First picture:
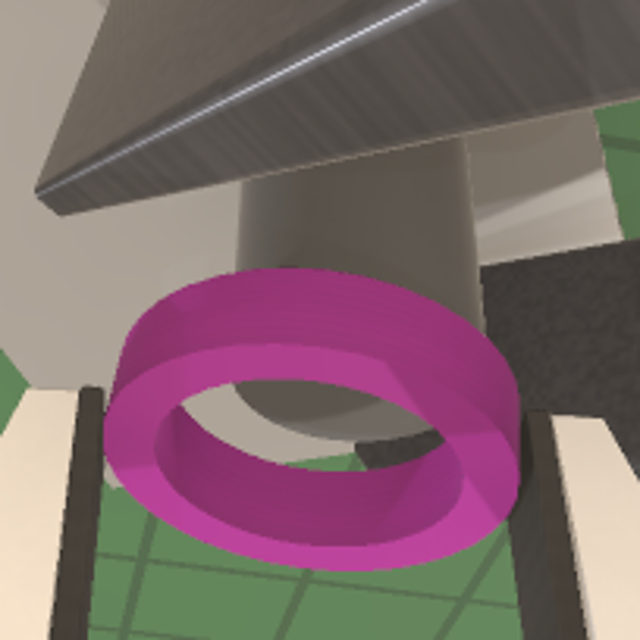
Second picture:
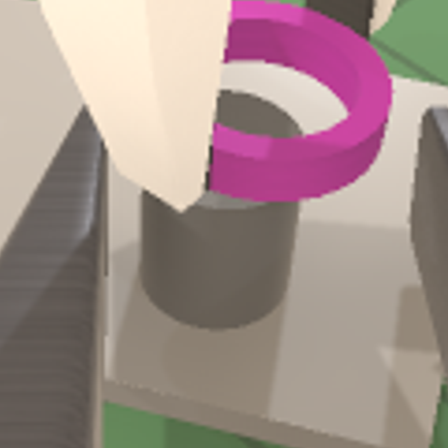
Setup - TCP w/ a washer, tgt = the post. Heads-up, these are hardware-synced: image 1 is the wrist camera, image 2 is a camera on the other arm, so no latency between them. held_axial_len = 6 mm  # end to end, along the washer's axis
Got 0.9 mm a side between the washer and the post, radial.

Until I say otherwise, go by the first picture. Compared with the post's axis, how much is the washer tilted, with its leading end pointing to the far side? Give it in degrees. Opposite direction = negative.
0

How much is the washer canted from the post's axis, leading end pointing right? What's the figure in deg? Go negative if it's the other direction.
6

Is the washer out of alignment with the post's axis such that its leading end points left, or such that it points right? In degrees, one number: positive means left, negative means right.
-6

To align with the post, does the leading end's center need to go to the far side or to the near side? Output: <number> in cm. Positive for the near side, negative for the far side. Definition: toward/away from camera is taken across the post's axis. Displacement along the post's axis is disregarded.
-0.24

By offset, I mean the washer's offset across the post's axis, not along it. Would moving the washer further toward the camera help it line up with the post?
No

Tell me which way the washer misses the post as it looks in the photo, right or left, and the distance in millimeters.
Left, 2.7 millimeters

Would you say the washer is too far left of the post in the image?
Yes

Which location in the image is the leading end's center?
(316, 391)

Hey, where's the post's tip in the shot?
(357, 371)

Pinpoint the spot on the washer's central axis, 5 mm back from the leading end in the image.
(308, 457)

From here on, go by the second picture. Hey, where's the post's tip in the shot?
(225, 147)

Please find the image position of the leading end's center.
(259, 118)

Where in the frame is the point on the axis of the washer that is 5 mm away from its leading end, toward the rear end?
(265, 81)

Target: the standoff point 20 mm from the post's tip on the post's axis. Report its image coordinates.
(237, 3)

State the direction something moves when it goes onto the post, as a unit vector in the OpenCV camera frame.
[-0.04, 0.67, 0.74]

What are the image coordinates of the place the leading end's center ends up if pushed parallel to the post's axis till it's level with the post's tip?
(257, 141)

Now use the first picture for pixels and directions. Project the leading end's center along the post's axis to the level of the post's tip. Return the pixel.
(317, 350)

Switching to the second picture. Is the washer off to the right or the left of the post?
It's off to the right.

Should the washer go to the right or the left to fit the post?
It should go to the left.
